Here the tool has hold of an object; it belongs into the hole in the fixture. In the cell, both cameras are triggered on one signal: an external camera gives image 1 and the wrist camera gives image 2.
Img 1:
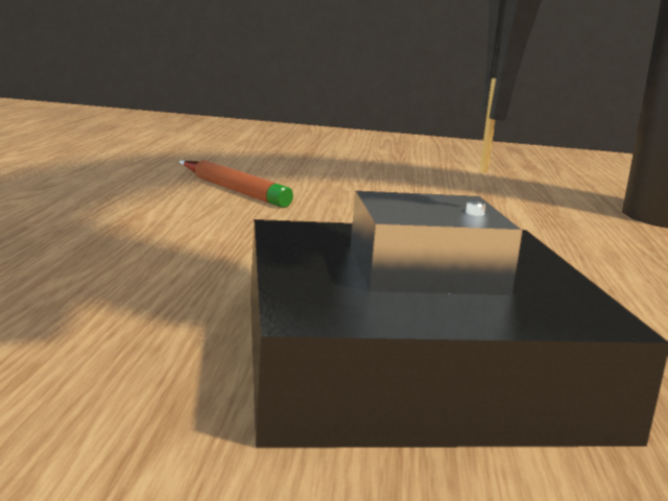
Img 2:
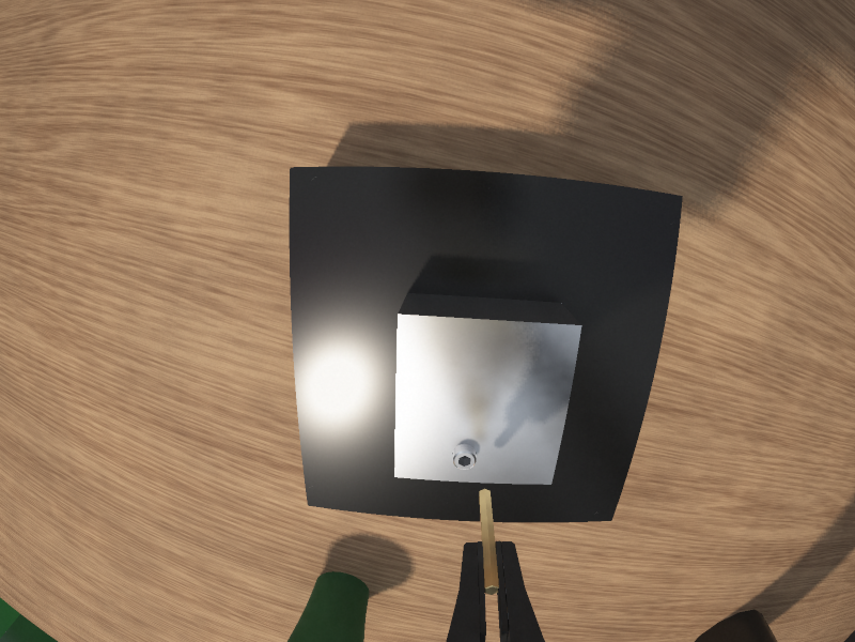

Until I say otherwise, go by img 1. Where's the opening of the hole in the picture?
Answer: [476, 202]
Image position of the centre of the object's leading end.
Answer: [483, 172]
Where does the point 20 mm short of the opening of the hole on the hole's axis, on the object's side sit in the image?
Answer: [484, 142]
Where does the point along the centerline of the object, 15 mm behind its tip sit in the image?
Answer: [489, 126]
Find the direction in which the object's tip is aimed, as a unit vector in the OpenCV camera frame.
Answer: [-0.08, 0.95, 0.30]
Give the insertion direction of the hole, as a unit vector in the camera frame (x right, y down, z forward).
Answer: [-0.08, 0.95, 0.30]
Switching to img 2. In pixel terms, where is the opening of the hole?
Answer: [464, 461]
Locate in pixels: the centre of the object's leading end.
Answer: [484, 493]
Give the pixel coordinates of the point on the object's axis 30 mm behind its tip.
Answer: [491, 589]
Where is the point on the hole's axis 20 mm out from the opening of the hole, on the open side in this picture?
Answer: [465, 512]
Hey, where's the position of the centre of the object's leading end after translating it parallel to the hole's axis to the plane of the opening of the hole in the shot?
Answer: [482, 470]
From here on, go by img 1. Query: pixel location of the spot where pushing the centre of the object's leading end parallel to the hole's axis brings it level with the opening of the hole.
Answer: [479, 199]
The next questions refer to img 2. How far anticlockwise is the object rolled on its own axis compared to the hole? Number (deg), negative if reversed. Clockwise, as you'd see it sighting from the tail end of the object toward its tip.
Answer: 4.5
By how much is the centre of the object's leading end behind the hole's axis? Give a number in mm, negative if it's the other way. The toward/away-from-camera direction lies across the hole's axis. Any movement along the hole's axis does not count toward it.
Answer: 3
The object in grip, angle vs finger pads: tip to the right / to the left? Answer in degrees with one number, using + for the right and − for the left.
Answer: -0.2
